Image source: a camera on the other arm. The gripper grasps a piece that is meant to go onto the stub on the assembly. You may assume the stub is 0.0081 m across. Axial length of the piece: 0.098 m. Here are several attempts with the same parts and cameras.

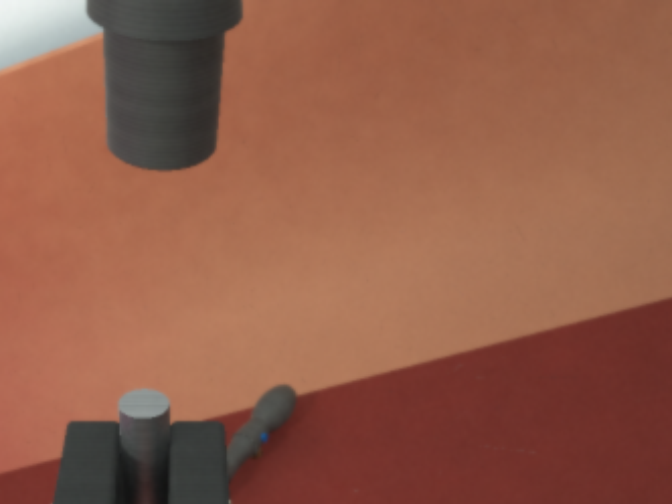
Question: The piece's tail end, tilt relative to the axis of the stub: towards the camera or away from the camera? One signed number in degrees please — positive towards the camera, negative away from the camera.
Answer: +9
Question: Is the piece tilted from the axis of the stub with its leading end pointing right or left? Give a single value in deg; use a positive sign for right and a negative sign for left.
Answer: -2
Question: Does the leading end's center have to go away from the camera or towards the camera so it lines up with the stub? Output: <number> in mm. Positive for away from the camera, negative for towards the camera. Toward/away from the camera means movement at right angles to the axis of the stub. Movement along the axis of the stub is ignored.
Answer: +3.1
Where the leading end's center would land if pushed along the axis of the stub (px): [164, 414]

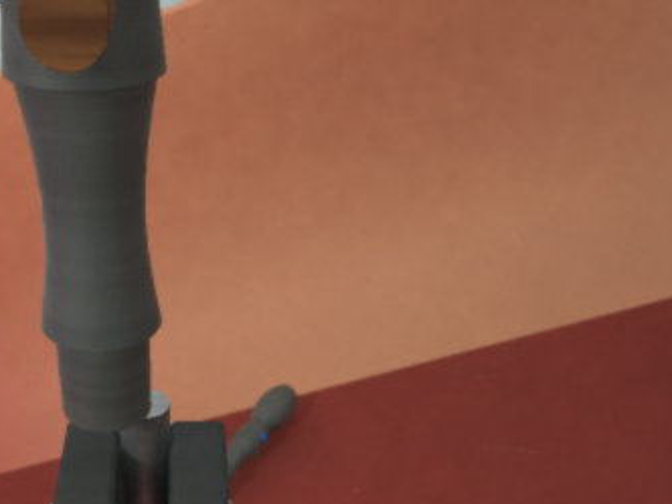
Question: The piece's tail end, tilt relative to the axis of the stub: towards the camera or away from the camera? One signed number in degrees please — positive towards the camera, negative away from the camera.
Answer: 0
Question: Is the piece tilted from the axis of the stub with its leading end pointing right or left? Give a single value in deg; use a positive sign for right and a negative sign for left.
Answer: 0
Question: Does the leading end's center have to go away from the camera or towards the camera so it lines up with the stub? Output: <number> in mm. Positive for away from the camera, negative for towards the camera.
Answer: +3.8
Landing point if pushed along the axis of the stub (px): [108, 419]

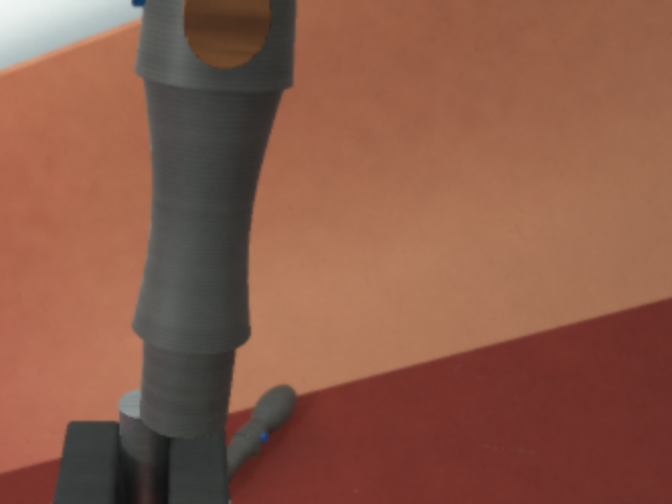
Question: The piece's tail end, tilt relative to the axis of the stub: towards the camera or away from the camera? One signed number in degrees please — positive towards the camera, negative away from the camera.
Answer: -4
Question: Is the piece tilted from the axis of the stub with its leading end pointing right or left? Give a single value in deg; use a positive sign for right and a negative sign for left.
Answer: -4
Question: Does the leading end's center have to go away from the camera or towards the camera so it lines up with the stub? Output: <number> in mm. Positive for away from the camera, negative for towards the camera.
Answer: +5.0
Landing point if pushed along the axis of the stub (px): [183, 421]

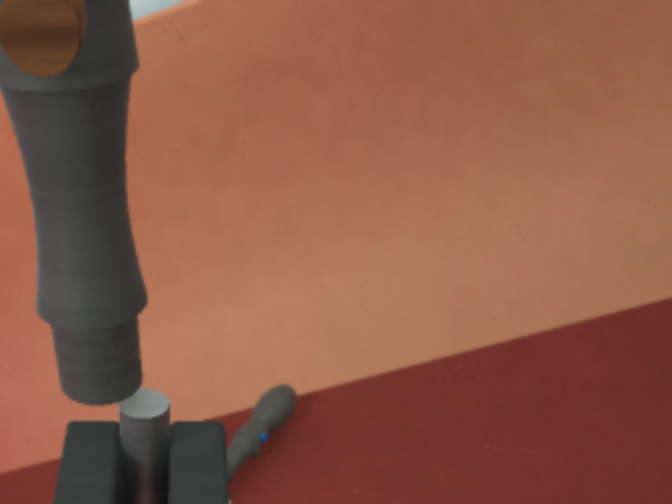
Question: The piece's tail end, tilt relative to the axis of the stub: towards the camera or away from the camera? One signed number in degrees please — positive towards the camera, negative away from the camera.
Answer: +1
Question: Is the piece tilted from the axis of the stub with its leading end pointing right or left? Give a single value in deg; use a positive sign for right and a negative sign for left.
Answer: +2
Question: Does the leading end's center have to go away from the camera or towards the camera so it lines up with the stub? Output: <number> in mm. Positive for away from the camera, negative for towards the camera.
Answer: -5.8
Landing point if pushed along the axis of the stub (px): [102, 384]

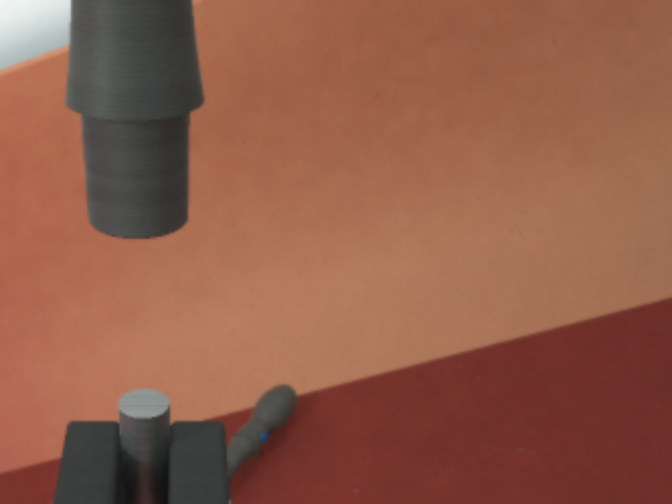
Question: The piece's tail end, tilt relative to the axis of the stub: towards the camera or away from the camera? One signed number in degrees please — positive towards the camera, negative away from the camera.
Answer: 0
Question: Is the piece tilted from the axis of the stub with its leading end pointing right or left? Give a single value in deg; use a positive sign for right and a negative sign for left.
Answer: 0
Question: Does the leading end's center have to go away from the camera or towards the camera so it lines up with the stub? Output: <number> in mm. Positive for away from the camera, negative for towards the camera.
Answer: 0.0
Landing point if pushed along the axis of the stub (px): [143, 403]

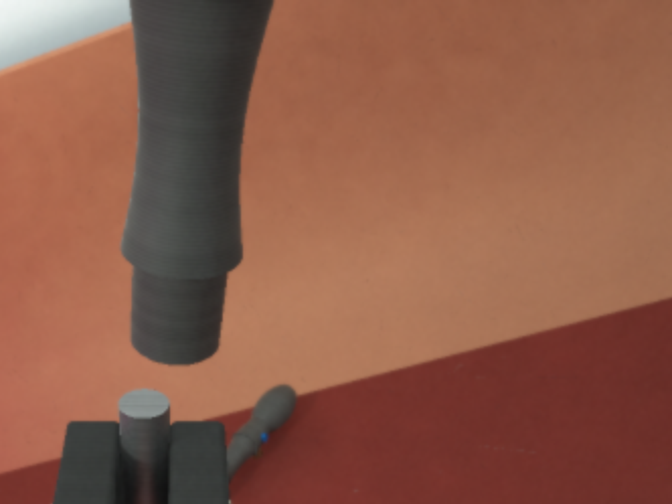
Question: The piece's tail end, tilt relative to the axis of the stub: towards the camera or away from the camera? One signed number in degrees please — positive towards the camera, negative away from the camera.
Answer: +2
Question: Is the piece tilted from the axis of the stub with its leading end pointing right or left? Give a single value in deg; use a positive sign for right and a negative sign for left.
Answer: -4
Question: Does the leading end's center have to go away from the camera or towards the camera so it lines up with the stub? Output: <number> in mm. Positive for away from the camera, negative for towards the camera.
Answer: -0.8
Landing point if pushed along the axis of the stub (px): [174, 399]

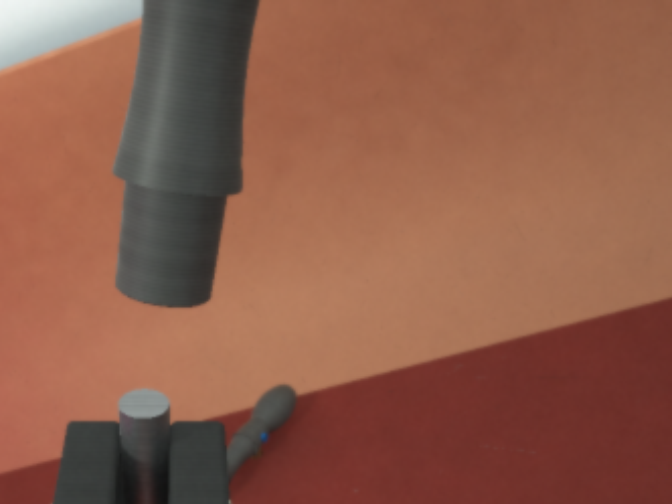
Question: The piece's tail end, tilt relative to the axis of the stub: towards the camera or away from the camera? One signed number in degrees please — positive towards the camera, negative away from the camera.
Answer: -9
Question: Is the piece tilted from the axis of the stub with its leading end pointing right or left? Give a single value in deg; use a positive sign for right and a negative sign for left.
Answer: -8
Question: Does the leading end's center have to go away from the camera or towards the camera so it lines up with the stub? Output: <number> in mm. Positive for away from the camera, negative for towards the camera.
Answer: +2.8
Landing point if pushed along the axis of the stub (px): [164, 413]

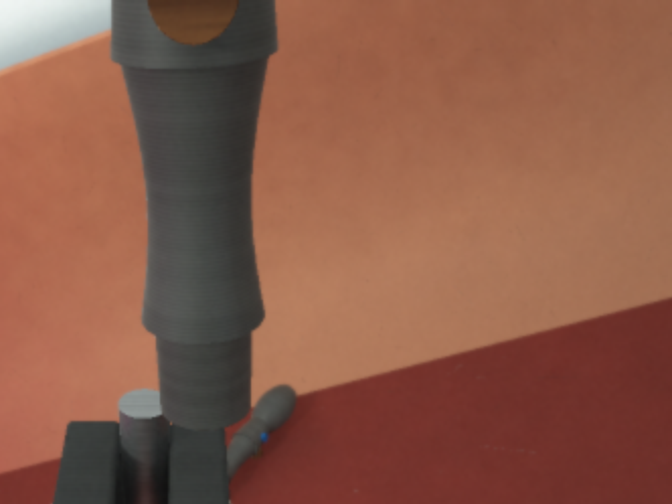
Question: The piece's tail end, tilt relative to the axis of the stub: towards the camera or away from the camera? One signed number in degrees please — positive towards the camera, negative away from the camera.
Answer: -3
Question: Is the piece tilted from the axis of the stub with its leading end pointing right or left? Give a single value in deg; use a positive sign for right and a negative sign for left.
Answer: +3
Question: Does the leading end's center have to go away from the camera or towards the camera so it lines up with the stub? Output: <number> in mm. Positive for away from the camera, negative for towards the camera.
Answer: +6.8
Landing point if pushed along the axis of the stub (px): [205, 429]
